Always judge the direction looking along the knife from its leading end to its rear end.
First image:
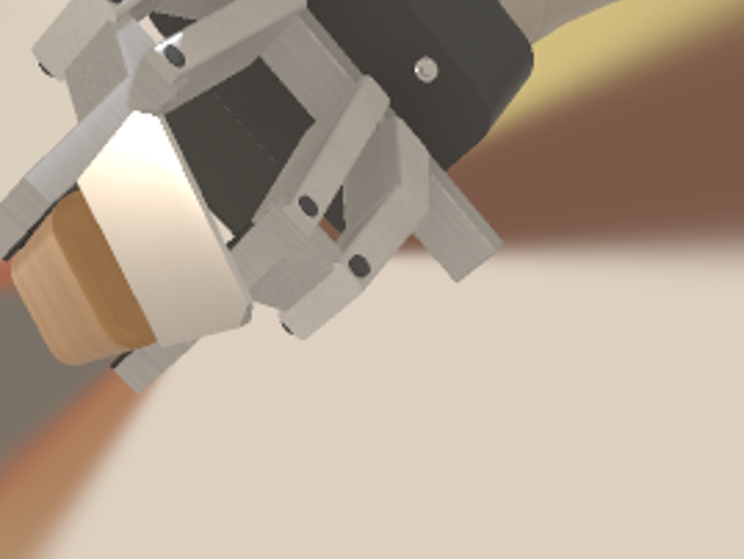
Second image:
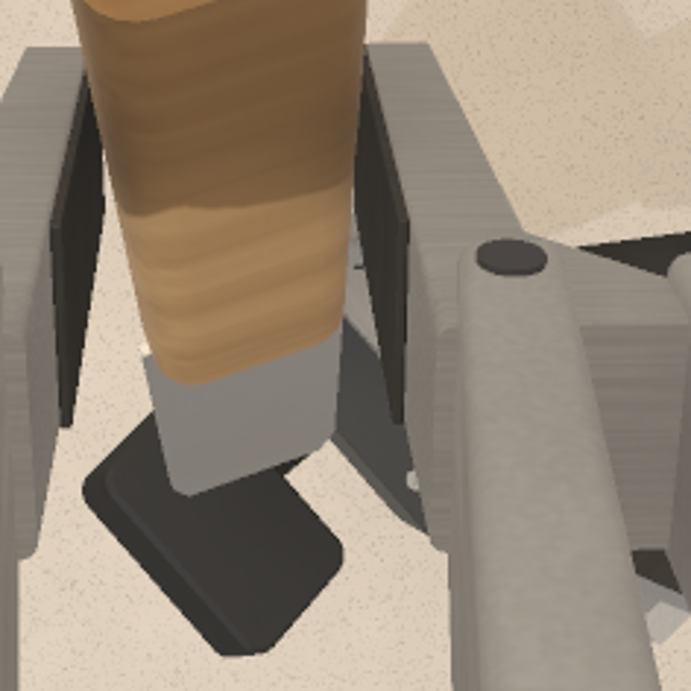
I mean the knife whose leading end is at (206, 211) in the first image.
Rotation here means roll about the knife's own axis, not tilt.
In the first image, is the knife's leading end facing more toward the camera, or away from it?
toward
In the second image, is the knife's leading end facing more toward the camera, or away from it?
away
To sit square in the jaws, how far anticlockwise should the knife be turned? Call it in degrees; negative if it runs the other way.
19
